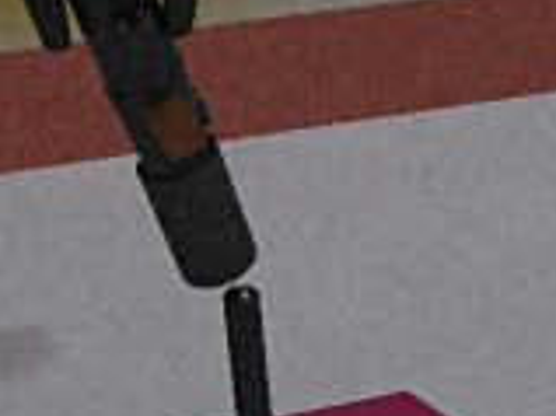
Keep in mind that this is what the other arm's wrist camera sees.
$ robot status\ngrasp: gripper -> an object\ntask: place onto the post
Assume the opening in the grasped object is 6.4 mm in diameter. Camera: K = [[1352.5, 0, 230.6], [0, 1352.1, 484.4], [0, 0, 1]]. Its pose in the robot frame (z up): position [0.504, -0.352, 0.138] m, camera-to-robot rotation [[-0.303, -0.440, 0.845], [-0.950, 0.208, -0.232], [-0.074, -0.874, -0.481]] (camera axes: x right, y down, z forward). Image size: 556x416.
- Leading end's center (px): (219, 263)
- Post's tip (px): (240, 287)
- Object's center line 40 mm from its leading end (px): (132, 46)
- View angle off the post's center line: 76°
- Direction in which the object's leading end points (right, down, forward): [0.30, 0.66, 0.69]
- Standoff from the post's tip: 3.3 mm
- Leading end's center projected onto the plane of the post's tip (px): (221, 282)
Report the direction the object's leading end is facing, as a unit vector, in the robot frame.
[0.20, -0.31, -0.93]
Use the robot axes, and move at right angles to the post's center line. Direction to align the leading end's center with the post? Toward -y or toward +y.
-y
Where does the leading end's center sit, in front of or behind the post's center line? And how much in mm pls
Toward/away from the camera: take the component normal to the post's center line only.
Can't tell exactly from this view: probably between 2.0 mm behind and 12.0 mm behind. I'd look again from closer, or from another side.
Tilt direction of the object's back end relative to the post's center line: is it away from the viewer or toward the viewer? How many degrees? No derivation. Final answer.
Toward, 22°
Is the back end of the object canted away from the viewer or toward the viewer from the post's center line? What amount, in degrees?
Toward, 22°
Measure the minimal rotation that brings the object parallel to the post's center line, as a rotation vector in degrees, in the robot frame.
[18, 18, -2]
